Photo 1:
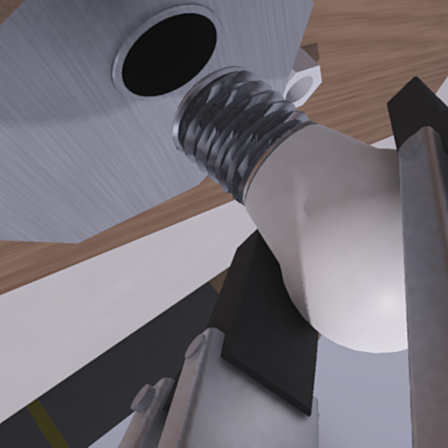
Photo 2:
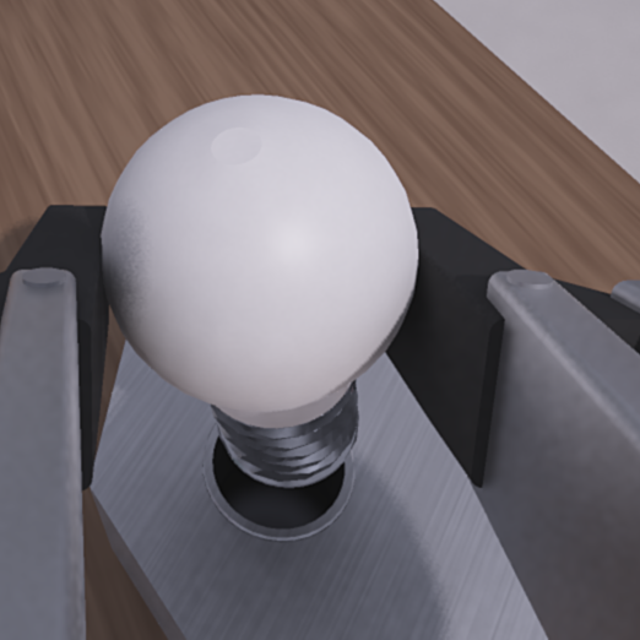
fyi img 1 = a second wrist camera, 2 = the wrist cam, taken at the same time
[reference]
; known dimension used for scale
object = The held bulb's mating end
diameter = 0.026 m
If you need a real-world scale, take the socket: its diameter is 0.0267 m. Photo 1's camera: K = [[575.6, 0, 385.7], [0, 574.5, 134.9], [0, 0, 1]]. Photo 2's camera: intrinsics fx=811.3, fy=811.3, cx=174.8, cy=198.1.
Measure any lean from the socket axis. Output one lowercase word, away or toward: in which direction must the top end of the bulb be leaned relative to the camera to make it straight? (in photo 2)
away
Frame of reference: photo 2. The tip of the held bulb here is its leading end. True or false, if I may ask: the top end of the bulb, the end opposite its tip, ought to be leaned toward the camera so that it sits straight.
False
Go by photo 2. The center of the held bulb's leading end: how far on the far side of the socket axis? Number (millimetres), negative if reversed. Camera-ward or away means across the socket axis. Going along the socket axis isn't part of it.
-0.1
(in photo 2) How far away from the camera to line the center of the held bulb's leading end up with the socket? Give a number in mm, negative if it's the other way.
0.1
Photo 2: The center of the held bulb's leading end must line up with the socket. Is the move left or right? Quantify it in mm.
1.2 mm left
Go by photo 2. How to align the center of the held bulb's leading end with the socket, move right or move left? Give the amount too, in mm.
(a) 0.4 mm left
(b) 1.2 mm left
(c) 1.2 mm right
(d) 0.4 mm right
b
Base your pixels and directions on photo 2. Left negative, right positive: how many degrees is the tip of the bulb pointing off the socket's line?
7°
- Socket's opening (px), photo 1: (172, 56)
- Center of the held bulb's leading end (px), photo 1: (213, 108)
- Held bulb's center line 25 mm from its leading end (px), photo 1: (286, 168)
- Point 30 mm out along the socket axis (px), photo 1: (245, 135)
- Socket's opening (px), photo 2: (278, 461)
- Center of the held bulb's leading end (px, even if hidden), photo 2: (287, 421)
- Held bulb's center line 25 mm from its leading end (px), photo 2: (275, 354)
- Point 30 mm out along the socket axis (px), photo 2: (283, 391)
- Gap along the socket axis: 18.7 mm
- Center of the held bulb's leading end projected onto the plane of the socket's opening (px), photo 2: (283, 463)
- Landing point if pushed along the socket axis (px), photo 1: (168, 59)
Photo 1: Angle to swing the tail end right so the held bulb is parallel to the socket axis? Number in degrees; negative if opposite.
-6
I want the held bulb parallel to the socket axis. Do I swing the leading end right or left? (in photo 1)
Right
